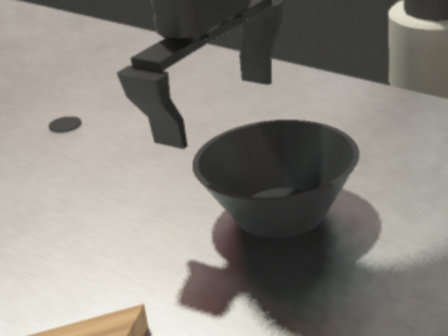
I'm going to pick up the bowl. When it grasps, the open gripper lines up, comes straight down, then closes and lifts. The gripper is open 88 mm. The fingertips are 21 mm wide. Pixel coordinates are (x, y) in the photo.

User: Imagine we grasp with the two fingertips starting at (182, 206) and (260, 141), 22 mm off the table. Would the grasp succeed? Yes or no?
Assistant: No
